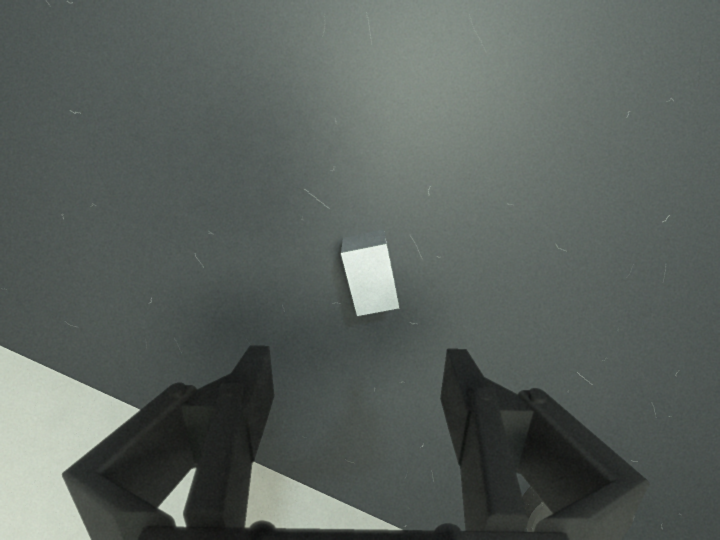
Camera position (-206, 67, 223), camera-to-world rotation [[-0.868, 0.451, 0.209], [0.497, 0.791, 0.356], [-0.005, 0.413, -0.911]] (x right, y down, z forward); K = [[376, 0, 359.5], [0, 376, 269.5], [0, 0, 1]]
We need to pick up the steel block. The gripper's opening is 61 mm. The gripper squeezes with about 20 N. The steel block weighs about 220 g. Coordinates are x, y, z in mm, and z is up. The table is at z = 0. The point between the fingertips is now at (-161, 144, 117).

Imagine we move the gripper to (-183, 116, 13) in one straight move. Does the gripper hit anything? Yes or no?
No

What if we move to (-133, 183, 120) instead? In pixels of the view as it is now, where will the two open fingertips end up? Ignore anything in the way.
(270, 471) and (422, 474)

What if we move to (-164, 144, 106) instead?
(284, 350) and (444, 352)

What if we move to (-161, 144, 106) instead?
(278, 353) and (437, 356)

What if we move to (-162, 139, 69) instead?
(289, 295) and (420, 298)

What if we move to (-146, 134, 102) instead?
(234, 345) and (390, 347)

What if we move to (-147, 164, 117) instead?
(272, 423) and (431, 426)

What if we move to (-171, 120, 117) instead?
(254, 310) and (440, 313)

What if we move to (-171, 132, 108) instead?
(282, 322) and (451, 325)
